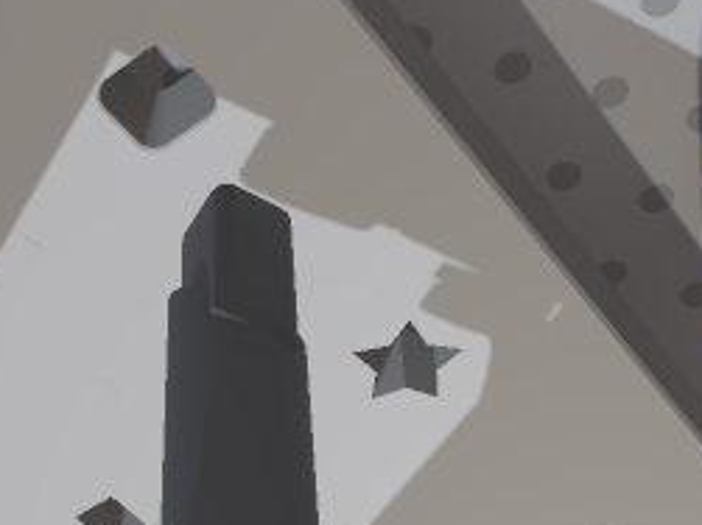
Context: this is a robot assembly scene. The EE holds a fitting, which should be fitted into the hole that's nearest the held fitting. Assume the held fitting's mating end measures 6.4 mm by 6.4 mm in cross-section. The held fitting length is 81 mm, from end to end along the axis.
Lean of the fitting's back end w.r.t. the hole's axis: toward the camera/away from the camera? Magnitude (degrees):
7° toward

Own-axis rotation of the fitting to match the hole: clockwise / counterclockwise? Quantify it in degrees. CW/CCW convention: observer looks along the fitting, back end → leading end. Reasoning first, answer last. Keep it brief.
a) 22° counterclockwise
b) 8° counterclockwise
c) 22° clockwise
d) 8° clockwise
Across its leading end, its midline runs from [197, 210] to [274, 248]
Matched to the hole, that would run from [208, 198] to [263, 259]
So it's rolled about 22° counterclockwise
=> c

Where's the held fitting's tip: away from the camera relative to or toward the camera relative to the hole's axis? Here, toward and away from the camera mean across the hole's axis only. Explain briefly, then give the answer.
Leading end at [236, 229], hole at [157, 99]
Gap along the axis ≈ 12.0 mm
Pushed straight in, it lands at [236, 132]
Its miss has a component of 31.5 px away from the camera
Scale that way ≈ 11.37 px/mm
Offset = 31.5 / 11.37 = 2.8 mm
=> Away

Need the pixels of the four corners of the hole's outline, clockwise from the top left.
[89, 93], [163, 38], [224, 105], [150, 157]

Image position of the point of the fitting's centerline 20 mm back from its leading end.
[239, 394]

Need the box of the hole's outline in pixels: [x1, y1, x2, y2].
[89, 38, 224, 157]

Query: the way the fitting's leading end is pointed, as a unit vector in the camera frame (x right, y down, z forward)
[0.04, -0.68, 0.73]

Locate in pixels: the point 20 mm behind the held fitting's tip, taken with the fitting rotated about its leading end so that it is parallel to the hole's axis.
[236, 423]
